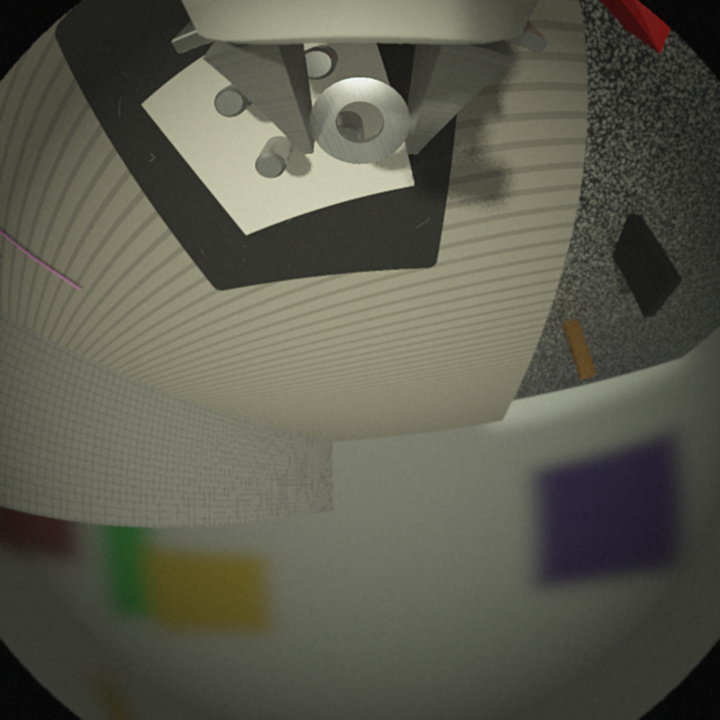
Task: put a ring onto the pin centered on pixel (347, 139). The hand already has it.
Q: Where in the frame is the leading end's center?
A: (360, 119)

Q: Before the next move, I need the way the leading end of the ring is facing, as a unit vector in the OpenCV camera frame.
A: [0.00, -0.88, 0.48]

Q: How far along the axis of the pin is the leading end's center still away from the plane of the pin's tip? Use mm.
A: 18.0 mm

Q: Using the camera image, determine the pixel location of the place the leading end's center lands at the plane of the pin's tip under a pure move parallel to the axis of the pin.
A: (358, 109)

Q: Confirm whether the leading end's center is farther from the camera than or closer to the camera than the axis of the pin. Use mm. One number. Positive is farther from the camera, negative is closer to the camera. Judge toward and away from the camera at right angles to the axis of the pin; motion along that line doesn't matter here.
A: -16.7
